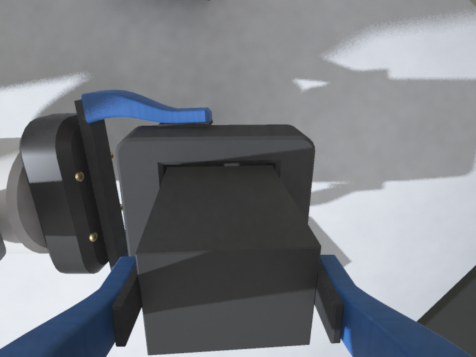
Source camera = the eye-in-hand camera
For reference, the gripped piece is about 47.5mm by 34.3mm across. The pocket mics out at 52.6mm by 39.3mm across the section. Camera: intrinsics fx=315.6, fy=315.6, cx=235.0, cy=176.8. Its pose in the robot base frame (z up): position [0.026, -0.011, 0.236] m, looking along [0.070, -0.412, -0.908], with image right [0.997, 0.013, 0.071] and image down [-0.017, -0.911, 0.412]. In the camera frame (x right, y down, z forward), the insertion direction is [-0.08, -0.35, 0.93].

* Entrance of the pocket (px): (220, 203)
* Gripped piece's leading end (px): (220, 200)
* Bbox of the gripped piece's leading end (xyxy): [167, 165, 271, 233]
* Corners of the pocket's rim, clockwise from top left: (162, 166), (276, 164), (272, 237), (168, 241)
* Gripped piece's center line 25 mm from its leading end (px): (223, 226)
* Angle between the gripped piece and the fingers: 7.4 degrees
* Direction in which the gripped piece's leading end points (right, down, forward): [-0.08, -0.35, 0.93]
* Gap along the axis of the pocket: 1.4 mm
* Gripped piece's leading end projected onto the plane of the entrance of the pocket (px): (220, 199)
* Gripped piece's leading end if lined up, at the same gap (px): (220, 205)

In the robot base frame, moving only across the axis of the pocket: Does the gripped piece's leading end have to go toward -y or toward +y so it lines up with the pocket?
-y

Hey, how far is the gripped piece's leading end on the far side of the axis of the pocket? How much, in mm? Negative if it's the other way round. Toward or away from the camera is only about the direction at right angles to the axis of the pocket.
-2.5

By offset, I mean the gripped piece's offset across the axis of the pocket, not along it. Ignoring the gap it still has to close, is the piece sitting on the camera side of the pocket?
Yes

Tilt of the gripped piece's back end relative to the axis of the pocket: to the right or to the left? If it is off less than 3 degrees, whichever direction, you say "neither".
neither

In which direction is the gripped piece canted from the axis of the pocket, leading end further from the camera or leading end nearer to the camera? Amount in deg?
0.0 degrees

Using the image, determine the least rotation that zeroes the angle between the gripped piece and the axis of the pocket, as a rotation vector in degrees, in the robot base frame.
[0, 0, 0]

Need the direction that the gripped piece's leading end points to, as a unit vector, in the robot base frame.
[-0.01, -0.07, -1.00]

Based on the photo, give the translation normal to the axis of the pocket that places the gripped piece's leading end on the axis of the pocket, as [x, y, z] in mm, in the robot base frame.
[0.0, -2.5, 0.2]
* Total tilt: 0.2 degrees
